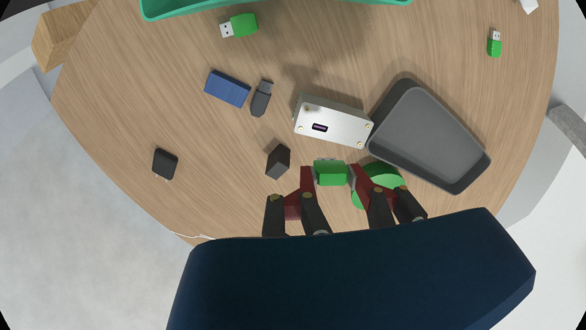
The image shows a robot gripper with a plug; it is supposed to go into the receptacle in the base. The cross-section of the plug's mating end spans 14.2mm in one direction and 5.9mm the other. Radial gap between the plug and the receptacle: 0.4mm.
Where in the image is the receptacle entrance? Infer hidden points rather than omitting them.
[319, 127]
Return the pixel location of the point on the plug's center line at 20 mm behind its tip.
[330, 171]
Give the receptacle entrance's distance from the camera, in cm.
18.7 cm
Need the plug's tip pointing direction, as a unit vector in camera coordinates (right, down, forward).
[0.04, -0.34, 0.94]
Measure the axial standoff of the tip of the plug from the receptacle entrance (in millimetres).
48.0
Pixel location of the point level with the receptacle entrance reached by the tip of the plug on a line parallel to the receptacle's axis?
[318, 131]
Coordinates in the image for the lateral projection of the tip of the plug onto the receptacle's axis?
[328, 156]
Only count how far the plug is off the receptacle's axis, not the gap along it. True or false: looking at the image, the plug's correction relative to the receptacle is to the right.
True
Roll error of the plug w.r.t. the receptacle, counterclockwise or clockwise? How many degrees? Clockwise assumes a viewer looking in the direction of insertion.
16 degrees counterclockwise
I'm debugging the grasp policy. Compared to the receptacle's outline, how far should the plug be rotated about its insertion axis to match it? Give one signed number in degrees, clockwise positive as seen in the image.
16°
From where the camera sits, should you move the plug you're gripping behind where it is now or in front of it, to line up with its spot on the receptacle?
In front
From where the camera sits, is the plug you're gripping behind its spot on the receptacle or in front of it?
Behind
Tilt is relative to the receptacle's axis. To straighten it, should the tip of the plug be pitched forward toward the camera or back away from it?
The tip should be pitched forward toward the camera.
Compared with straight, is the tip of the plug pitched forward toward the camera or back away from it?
The tip is pitched back away from the camera.
